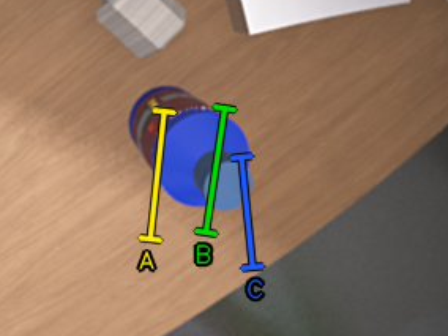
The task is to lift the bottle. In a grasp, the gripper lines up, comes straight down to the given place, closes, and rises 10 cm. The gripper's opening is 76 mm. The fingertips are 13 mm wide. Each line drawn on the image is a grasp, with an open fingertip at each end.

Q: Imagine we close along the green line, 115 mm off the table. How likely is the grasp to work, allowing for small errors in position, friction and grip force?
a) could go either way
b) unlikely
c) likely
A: c
